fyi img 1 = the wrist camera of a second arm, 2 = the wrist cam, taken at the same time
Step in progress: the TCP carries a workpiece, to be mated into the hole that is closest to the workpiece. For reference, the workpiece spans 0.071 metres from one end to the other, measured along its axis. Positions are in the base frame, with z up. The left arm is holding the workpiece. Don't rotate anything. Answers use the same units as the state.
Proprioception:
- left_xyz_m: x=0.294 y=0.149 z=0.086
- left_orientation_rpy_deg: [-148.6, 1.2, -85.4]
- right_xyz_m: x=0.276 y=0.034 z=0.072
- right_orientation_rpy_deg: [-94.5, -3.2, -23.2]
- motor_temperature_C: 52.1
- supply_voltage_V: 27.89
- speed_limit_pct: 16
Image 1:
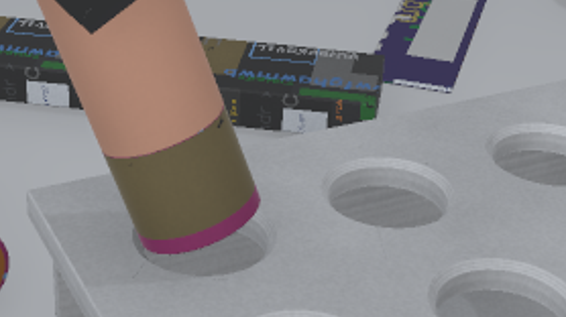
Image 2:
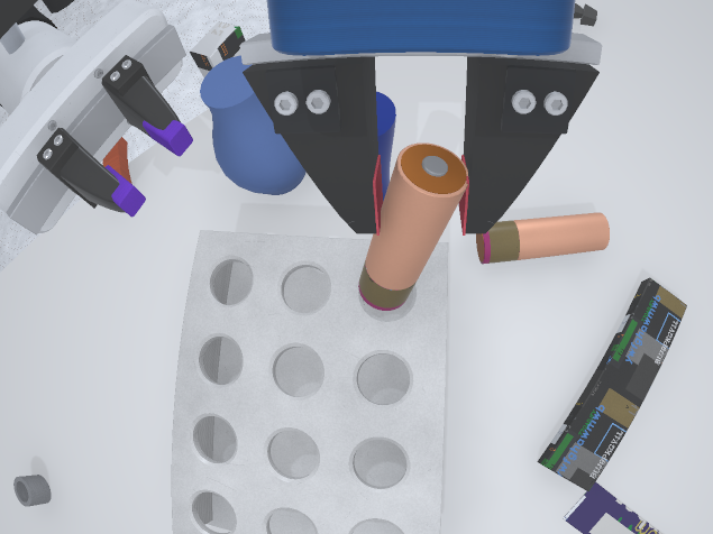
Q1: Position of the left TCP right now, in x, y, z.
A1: x=0.294 y=0.149 z=0.086
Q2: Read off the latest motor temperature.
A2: 52.1 C
